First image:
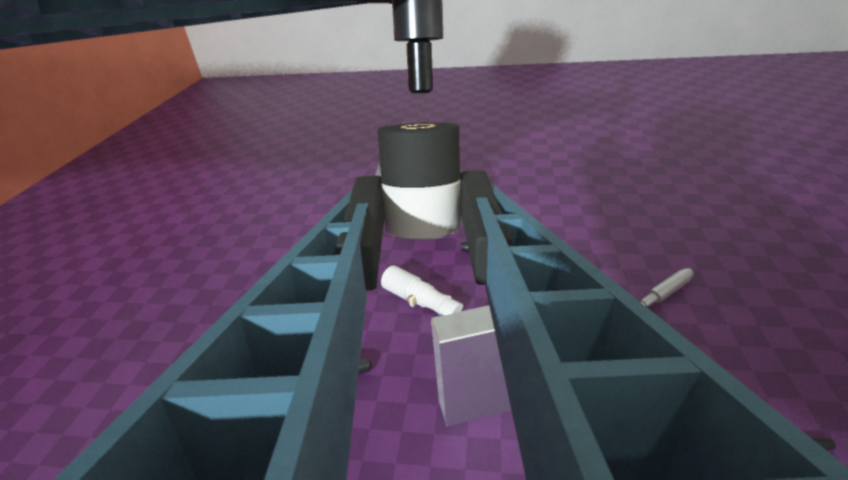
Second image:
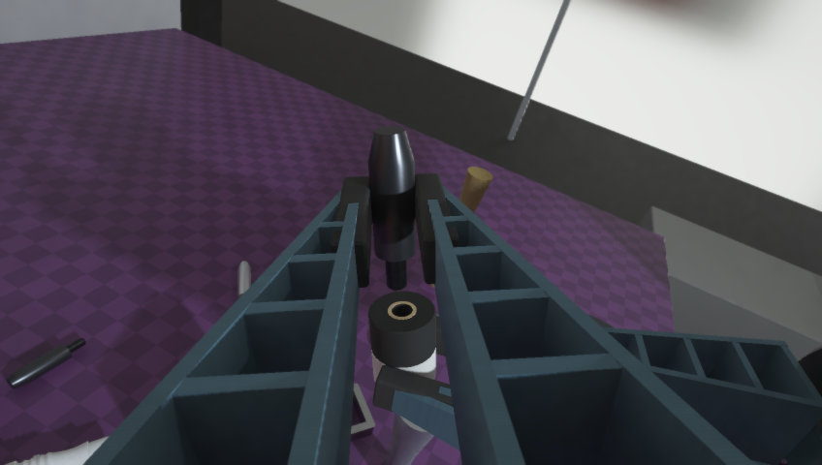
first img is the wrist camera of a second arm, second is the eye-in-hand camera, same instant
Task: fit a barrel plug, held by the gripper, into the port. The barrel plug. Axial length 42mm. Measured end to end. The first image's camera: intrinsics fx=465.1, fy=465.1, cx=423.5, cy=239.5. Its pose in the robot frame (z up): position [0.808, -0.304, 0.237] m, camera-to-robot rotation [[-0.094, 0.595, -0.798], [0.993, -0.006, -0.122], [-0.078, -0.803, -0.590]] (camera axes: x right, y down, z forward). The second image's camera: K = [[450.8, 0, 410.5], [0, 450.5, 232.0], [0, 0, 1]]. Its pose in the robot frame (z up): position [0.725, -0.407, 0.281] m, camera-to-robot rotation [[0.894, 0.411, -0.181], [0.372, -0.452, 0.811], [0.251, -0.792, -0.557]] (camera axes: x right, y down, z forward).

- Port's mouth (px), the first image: [418, 126]
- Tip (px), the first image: [420, 93]
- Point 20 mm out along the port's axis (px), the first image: [413, 28]
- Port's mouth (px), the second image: [402, 310]
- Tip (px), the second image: [397, 286]
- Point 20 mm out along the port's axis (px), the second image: [399, 246]
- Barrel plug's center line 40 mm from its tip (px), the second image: [390, 139]
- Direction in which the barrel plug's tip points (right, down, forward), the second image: [0.02, 0.88, 0.47]
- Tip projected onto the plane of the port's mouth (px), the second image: [398, 307]
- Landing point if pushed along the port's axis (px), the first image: [422, 125]

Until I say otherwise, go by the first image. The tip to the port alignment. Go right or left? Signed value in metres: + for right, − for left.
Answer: -0.0009

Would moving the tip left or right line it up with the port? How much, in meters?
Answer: Left, 0.0009 m

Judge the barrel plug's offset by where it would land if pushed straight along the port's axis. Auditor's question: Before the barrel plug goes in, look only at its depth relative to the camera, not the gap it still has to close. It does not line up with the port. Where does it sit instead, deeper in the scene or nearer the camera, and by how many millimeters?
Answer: Deeper in the scene, 1.4 mm

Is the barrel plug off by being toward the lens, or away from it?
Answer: Away from the lens, 1.4 mm.

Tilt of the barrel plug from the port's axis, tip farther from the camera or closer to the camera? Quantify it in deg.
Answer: 0°

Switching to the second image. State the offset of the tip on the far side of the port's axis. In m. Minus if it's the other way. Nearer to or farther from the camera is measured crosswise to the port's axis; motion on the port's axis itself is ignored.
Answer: 0.0013

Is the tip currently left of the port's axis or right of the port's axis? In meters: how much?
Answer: Left, 0.0011 m

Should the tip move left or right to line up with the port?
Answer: Right
